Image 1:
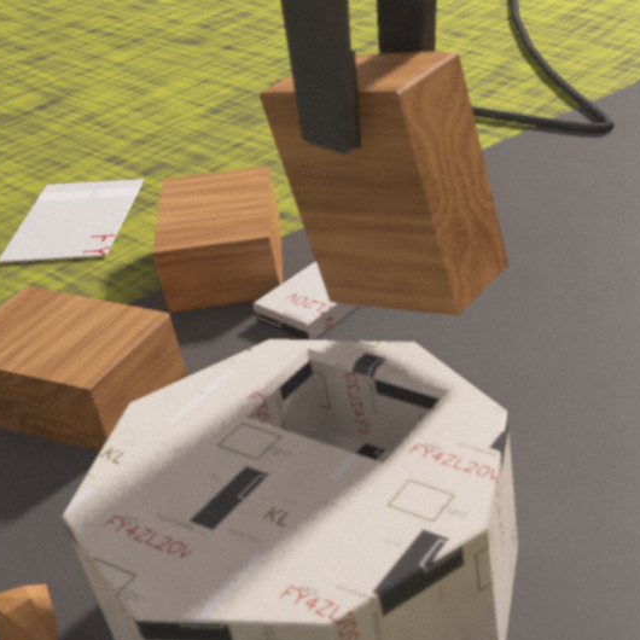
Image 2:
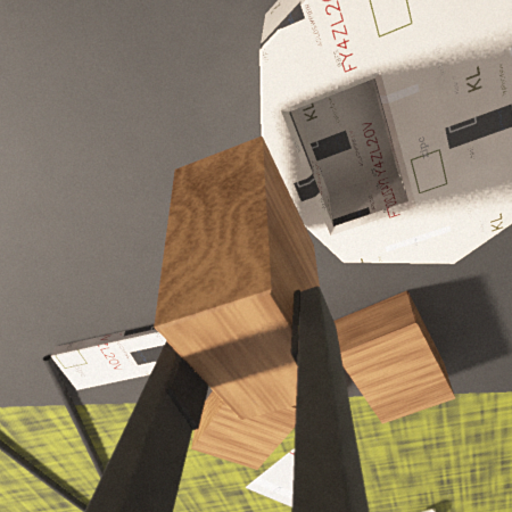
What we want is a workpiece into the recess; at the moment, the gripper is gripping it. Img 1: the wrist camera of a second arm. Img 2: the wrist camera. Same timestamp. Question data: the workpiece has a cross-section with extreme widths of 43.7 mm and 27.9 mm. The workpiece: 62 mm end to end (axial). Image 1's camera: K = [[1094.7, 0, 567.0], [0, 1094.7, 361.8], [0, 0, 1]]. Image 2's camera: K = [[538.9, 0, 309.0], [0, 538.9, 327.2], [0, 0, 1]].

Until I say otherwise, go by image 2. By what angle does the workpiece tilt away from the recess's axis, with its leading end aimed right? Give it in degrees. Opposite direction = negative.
-2.9
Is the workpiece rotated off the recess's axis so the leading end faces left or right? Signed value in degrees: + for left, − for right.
2.9
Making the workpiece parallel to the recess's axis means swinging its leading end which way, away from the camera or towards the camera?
away
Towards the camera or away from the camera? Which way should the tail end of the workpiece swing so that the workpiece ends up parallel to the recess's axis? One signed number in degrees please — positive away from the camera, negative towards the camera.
-9.4
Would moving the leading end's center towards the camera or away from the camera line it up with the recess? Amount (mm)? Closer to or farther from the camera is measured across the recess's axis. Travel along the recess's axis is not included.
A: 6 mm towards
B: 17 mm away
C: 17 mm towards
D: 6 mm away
A
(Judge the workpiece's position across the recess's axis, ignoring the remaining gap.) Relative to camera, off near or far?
Far
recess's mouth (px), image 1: (343, 402)
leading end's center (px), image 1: (419, 285)
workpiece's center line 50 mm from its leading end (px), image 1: (371, 117)
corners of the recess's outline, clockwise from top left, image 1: (244, 411), (308, 353), (440, 393), (381, 457)
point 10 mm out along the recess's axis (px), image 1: (337, 373)
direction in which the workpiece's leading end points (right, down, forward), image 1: [0.18, 0.83, 0.53]
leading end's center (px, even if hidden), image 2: (249, 208)
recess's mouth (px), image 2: (352, 161)
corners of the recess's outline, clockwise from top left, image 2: (288, 114), (375, 80), (409, 203), (333, 229)
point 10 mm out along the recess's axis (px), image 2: (355, 174)
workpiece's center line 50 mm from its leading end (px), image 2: (252, 327)
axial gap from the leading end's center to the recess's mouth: 19 mm
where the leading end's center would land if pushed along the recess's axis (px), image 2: (252, 183)
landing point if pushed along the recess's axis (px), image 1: (426, 338)
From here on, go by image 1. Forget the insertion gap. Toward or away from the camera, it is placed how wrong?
Too far away from the camera
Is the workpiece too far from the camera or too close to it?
Too far from the camera, by 24 mm.
